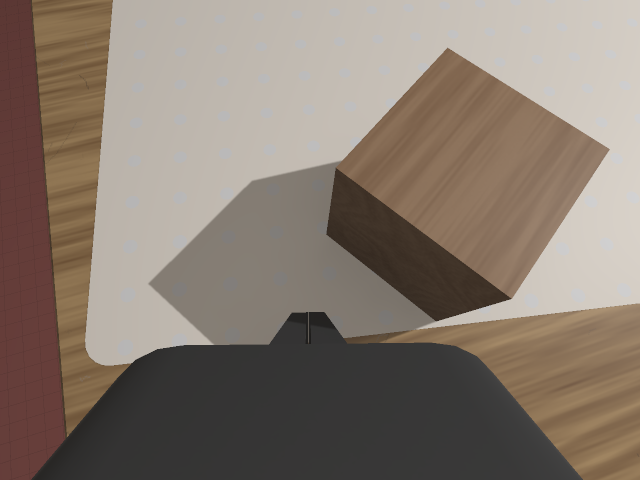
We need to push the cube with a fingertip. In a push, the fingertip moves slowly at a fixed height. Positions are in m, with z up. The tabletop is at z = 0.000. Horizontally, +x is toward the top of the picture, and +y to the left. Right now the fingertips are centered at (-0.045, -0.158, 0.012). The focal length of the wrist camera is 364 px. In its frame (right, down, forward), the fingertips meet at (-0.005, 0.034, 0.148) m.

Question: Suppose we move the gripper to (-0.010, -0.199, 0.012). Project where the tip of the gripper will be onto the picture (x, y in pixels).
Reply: (402, 242)

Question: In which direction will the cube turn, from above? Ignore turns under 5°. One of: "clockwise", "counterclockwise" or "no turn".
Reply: no turn

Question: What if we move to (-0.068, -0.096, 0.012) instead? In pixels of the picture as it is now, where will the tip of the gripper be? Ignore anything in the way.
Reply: (144, 384)

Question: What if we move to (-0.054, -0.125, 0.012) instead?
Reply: (225, 346)

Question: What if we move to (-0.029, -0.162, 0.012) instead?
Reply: (319, 284)
